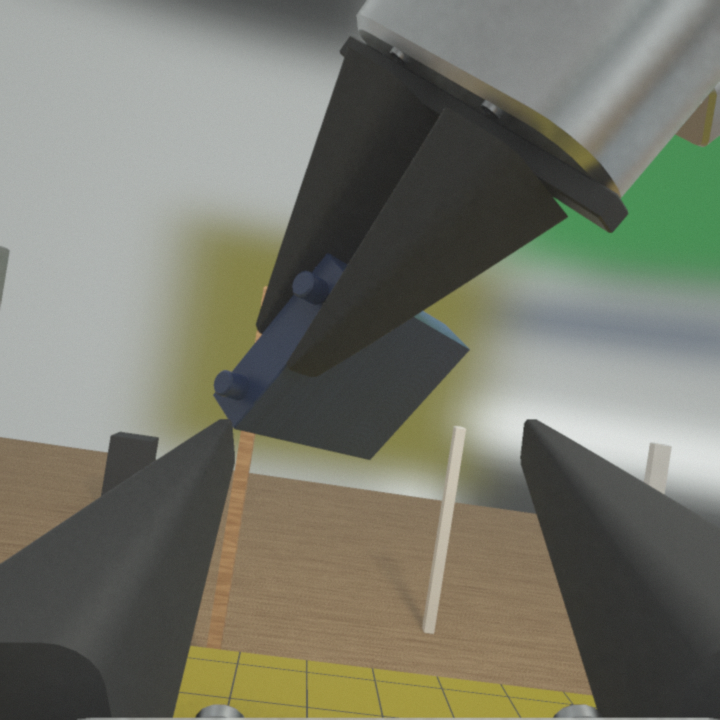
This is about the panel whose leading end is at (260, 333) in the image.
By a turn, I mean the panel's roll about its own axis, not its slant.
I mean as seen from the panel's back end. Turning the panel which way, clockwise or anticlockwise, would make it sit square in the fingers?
clockwise

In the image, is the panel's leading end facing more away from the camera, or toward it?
toward

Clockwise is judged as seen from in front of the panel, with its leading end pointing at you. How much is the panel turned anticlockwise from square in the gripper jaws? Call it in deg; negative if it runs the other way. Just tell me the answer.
-2
